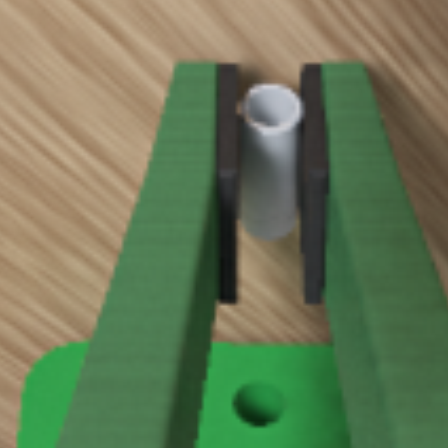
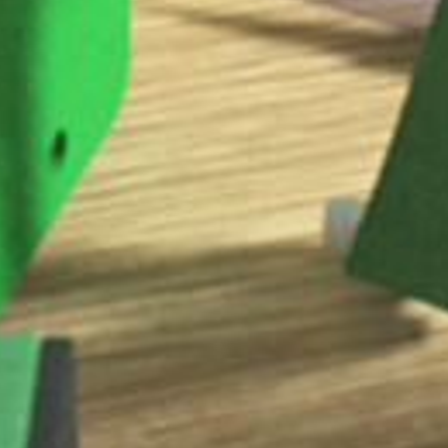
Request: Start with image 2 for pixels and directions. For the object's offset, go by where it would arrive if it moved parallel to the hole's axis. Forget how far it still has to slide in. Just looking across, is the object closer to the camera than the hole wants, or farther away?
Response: farther away

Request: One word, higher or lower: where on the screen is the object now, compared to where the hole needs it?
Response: lower
